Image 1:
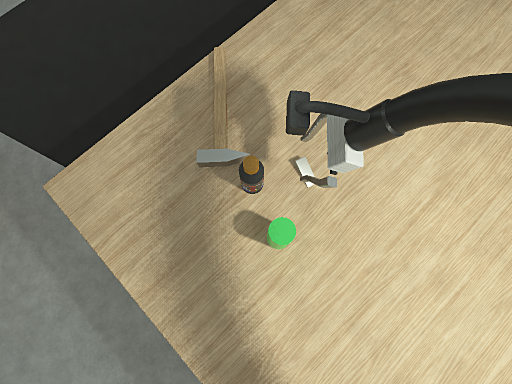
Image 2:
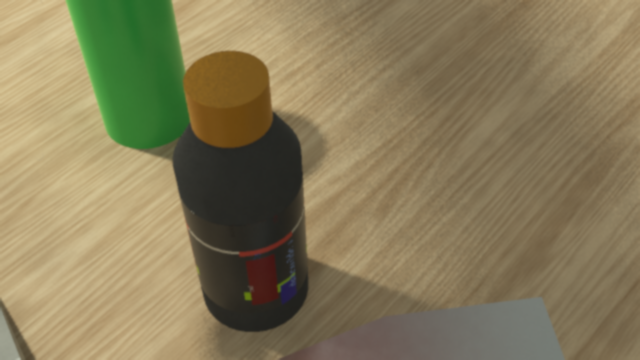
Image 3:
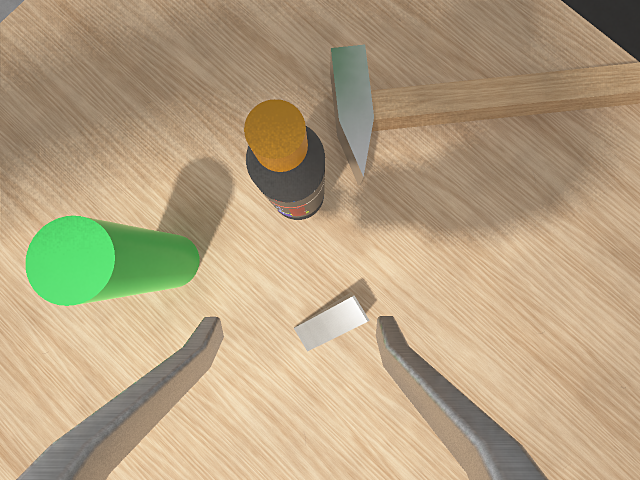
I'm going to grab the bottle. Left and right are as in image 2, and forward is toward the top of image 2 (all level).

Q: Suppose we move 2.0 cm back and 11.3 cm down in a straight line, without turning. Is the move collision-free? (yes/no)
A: yes
